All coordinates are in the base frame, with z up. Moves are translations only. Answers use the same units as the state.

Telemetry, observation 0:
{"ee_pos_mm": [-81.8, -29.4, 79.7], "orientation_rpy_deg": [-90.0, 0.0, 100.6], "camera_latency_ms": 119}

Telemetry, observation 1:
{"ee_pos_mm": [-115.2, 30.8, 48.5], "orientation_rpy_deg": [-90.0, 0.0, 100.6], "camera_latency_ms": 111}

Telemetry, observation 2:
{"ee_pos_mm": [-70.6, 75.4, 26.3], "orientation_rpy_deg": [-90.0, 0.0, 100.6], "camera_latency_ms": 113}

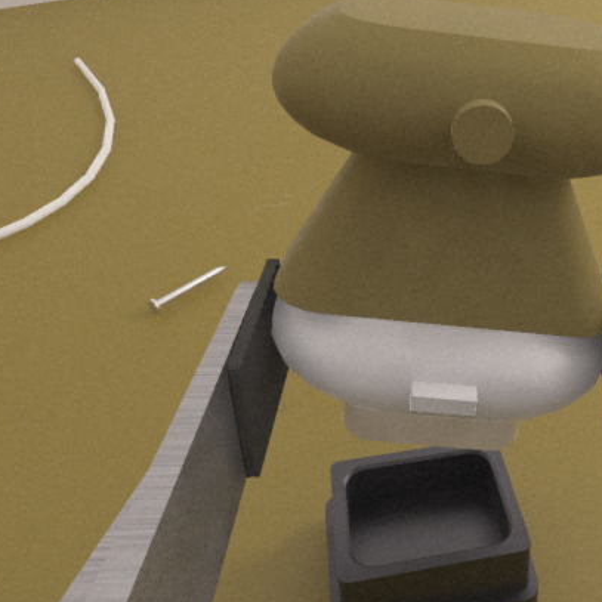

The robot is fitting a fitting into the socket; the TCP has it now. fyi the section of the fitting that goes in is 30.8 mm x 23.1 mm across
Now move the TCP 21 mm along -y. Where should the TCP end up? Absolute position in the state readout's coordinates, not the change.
[-70.6, 54.4, 26.3]
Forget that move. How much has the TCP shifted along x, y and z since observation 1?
[44.6, 44.6, -22.2]
